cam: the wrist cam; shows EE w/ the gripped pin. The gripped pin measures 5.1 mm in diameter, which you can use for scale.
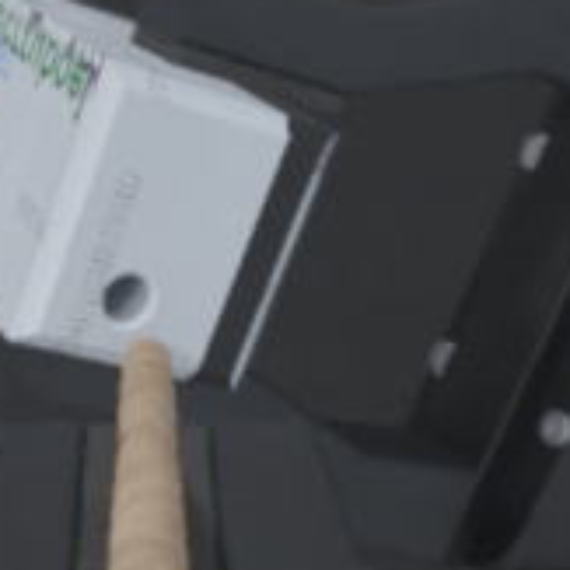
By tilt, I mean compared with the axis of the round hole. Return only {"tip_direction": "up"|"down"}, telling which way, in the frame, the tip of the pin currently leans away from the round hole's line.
{"tip_direction": "down"}
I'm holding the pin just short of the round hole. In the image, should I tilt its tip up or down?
Up
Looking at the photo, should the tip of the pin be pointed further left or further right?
It should be pointed further left.
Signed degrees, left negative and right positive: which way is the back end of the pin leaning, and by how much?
-19.7°
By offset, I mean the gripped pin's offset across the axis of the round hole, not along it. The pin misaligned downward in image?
Yes
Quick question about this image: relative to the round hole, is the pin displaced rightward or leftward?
It's displaced rightward.
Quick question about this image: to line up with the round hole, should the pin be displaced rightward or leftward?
It should be displaced leftward.
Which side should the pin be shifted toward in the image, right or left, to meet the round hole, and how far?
Left, 0.8 mm
